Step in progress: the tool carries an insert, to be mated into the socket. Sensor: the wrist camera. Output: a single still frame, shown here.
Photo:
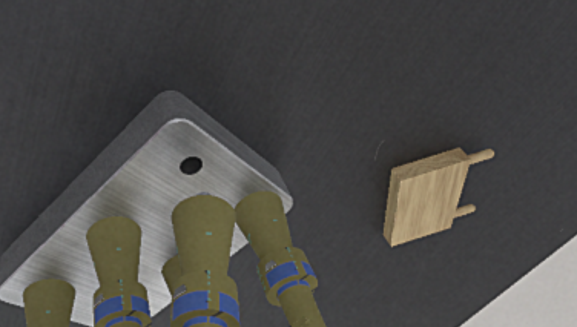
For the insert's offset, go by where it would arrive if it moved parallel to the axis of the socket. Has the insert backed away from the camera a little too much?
Yes

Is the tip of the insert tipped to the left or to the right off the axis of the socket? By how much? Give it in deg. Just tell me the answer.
Right, 12°

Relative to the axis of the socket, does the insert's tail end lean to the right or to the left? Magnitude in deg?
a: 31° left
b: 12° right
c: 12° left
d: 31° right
c

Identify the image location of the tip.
(203, 199)

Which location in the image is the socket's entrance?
(191, 165)

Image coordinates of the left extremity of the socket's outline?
(179, 169)

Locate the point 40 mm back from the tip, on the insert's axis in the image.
(204, 313)

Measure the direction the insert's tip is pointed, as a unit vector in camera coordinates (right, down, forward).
[-0.02, -0.69, 0.73]

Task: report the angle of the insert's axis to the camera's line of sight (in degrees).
44°

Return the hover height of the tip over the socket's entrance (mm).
11.4 mm

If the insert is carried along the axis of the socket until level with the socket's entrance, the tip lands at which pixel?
(195, 176)

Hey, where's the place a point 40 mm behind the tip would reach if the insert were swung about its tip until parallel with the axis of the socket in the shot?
(237, 309)
